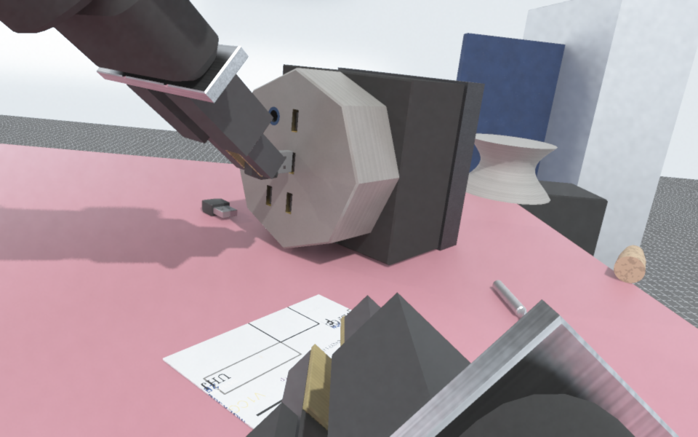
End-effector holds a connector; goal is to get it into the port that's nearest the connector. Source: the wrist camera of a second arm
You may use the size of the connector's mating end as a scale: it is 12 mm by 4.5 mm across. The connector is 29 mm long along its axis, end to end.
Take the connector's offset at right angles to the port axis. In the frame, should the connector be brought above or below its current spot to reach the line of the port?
Below
